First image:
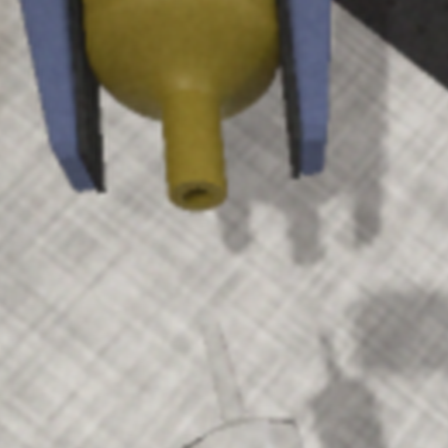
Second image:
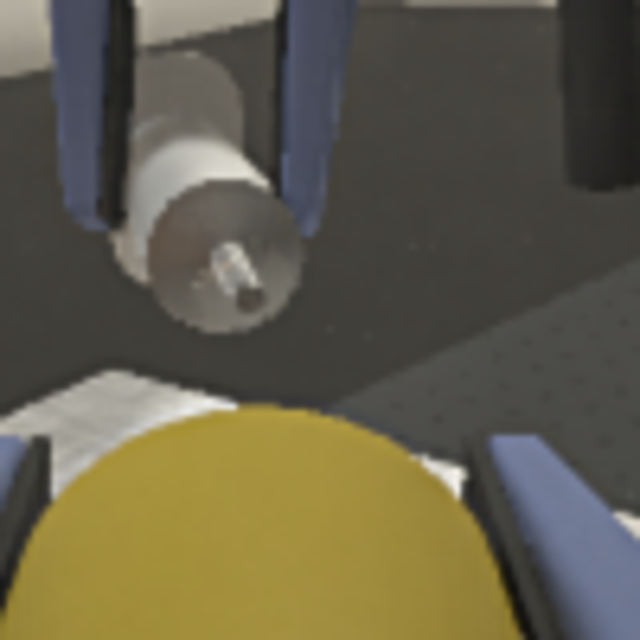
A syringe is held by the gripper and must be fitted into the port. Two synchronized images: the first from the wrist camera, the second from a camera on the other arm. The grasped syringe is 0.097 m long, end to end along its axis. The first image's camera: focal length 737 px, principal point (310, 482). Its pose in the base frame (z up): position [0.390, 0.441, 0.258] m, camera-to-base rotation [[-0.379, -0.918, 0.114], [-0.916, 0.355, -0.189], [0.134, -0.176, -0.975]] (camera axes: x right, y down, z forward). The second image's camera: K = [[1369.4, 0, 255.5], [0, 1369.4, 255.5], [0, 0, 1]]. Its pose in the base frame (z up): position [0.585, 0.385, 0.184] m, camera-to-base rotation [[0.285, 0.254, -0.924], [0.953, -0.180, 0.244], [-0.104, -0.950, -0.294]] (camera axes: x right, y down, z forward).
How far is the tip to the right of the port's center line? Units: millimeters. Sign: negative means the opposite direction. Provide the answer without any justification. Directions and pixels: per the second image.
-1
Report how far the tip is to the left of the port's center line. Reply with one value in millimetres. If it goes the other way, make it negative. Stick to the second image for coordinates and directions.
1
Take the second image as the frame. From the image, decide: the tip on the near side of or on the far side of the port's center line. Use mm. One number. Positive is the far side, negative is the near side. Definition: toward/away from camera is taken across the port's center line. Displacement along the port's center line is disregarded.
-8
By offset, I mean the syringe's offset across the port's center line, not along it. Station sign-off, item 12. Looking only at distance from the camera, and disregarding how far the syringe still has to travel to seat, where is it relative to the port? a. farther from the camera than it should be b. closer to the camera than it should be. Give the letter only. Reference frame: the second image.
b
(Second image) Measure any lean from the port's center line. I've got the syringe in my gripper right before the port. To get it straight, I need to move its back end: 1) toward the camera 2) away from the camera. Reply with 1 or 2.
1
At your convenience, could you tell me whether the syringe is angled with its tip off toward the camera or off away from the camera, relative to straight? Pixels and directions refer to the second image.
Toward
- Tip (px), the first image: (210, 325)
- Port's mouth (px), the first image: (197, 196)
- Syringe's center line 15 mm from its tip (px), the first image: (231, 406)
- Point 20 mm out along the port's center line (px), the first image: (206, 294)
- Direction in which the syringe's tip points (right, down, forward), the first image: [-0.26, -0.96, 0.10]
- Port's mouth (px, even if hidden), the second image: (256, 467)
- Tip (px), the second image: (249, 298)
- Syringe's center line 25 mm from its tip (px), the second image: (220, 248)
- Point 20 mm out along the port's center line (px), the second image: (256, 389)
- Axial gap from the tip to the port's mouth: 29 mm
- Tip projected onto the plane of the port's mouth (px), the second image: (248, 394)
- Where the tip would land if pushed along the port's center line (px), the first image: (197, 174)
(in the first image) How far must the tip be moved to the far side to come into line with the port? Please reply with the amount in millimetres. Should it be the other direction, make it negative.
8
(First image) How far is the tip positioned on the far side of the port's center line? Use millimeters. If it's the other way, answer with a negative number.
-8
